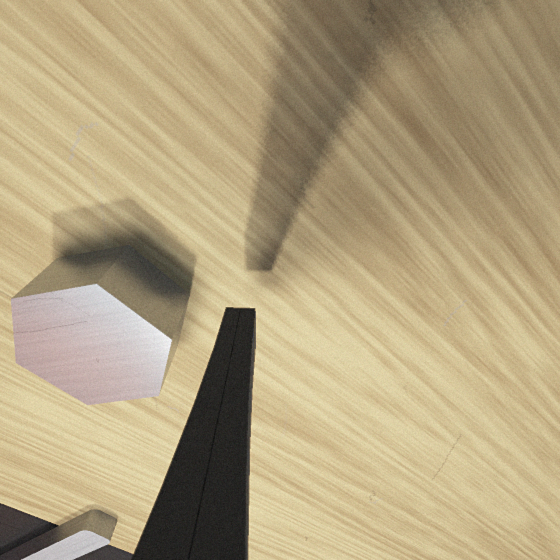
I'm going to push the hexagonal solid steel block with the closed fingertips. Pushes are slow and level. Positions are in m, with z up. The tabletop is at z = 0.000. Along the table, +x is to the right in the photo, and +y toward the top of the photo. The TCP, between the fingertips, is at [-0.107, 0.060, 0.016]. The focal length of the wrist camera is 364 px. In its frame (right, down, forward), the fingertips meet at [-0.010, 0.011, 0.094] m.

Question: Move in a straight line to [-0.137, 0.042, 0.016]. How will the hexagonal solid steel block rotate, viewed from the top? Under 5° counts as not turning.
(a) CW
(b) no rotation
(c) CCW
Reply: a
